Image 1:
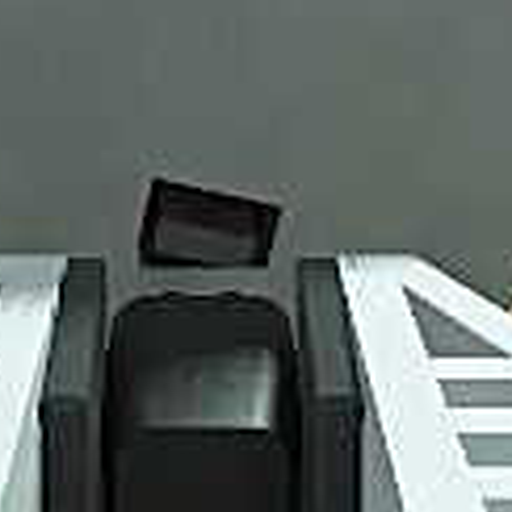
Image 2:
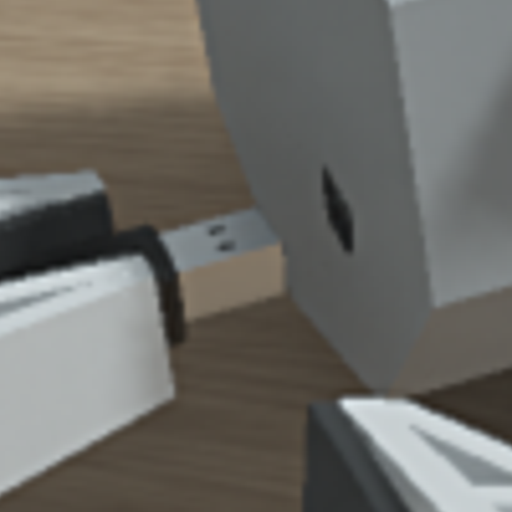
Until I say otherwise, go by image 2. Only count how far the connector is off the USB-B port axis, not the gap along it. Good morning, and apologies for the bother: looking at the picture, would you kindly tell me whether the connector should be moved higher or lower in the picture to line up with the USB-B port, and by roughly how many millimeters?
Higher, by 2 mm
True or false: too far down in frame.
True
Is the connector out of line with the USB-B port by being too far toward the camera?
No
